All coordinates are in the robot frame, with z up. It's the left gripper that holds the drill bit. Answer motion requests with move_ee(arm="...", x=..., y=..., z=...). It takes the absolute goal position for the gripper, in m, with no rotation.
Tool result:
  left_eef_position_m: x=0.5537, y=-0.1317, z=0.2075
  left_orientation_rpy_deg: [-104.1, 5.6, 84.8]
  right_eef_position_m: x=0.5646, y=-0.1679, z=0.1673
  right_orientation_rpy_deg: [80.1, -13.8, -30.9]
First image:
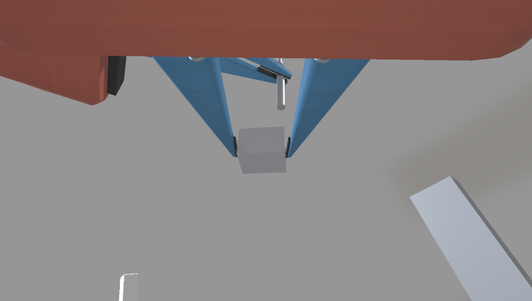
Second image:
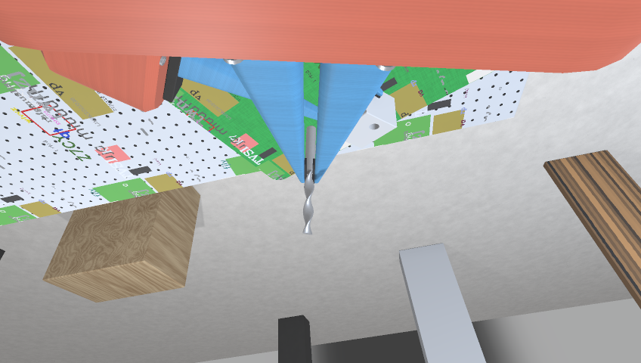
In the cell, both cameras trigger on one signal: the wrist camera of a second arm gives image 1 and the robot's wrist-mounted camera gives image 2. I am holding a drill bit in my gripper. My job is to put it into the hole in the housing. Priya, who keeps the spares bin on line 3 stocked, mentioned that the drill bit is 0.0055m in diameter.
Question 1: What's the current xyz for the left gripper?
x=0.5537, y=-0.1317, z=0.2075
